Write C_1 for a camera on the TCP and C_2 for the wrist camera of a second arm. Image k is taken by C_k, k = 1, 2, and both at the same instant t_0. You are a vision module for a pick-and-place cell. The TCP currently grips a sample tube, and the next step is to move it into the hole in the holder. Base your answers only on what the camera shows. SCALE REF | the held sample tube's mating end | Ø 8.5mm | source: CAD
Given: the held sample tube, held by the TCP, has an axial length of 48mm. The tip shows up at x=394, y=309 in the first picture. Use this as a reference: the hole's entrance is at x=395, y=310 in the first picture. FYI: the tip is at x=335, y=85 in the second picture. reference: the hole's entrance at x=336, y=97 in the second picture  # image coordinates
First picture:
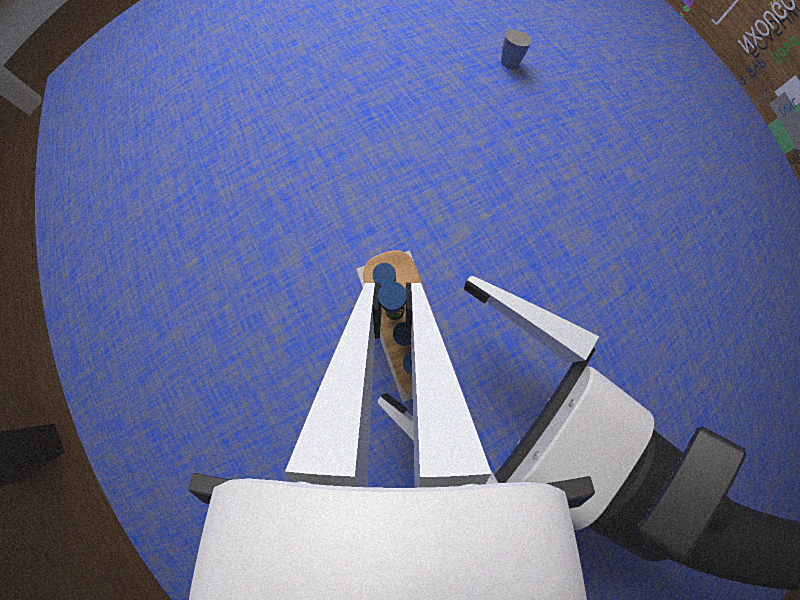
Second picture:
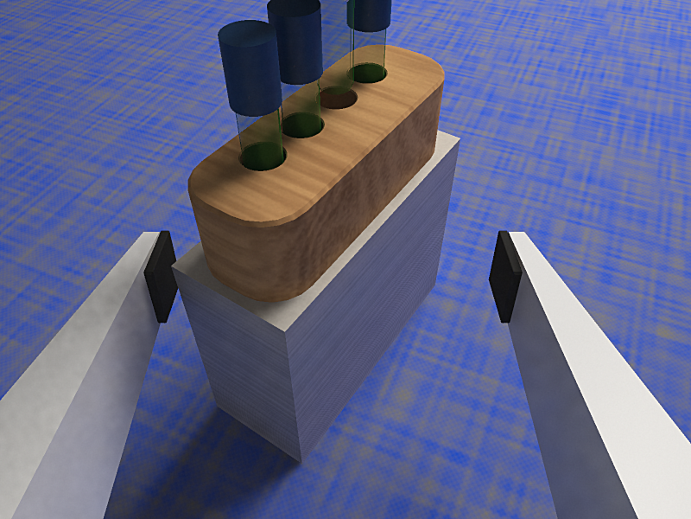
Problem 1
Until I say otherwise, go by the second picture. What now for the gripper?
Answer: It's lined up and straight, so guide it straight in.
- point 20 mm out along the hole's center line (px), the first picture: x=394, y=305
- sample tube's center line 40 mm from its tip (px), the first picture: x=392, y=298
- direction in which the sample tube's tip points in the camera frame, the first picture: [0.00, 0.14, 0.99]
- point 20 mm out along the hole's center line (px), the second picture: x=335, y=13
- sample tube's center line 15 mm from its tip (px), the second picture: x=334, y=22
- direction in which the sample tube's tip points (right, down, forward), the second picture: [0.00, 0.68, 0.73]
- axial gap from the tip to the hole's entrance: 0.003 m
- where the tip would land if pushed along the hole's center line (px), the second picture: x=335, y=96
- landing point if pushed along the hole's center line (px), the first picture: x=394, y=310
